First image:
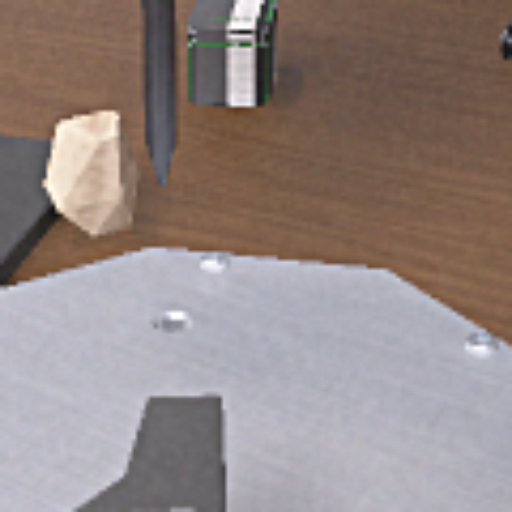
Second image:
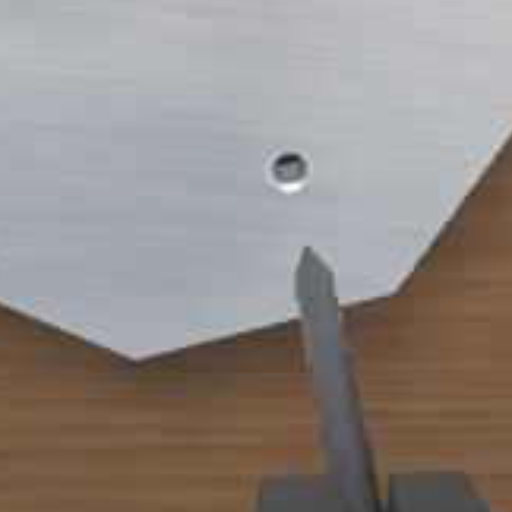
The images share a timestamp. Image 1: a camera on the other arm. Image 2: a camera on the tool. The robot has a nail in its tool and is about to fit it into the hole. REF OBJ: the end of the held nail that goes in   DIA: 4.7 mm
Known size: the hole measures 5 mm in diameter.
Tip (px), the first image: [162, 185]
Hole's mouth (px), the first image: [172, 321]
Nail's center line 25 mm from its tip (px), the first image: [159, 20]
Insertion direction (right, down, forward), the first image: [0.01, 0.92, 0.40]
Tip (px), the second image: [307, 246]
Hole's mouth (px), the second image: [289, 171]
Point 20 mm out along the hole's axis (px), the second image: [304, 247]
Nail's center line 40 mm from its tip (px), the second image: [348, 454]
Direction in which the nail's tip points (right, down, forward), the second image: [-0.02, -0.53, 0.85]
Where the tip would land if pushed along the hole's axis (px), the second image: [289, 155]
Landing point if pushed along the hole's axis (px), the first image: [165, 328]

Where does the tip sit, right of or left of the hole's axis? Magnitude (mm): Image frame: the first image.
Left, 1 mm

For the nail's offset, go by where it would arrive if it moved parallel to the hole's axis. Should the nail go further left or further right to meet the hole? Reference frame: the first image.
right

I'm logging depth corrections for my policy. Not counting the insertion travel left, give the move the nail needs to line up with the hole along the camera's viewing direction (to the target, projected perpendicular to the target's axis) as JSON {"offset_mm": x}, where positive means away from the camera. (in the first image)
{"offset_mm": 2}

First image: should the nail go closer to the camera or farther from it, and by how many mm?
farther from the camera, 2 mm
